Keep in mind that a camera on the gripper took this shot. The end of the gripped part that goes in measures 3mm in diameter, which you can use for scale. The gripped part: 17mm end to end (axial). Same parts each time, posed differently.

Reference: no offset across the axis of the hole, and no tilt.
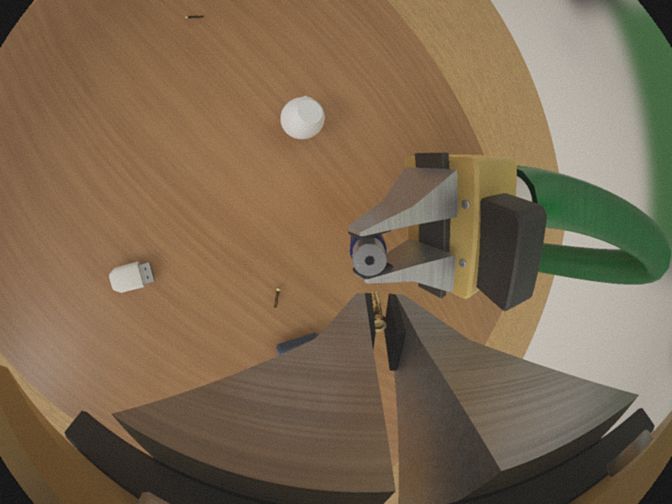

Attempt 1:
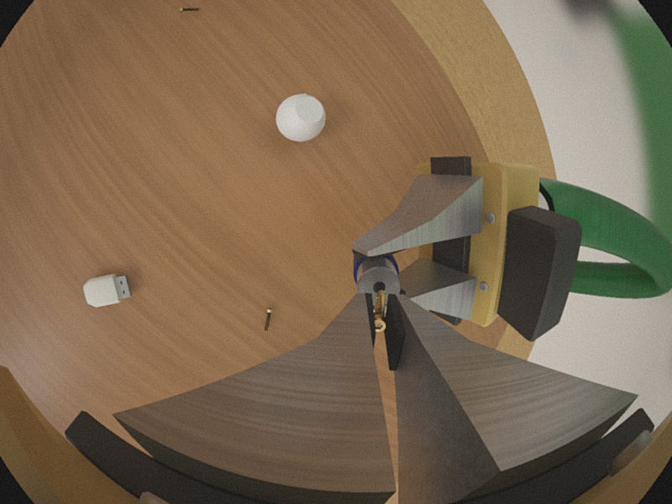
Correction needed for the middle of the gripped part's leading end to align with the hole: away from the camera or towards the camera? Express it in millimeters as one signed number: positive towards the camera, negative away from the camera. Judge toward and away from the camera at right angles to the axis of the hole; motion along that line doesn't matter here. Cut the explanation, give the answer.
0.1

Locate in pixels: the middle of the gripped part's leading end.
[381, 294]
